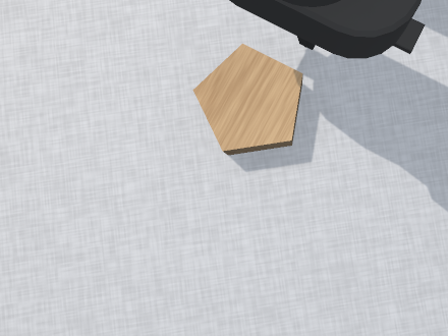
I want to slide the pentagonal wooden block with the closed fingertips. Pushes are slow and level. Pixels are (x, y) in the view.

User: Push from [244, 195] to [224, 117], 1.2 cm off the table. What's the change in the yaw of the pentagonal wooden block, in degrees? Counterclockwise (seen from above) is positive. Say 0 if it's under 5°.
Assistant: -30
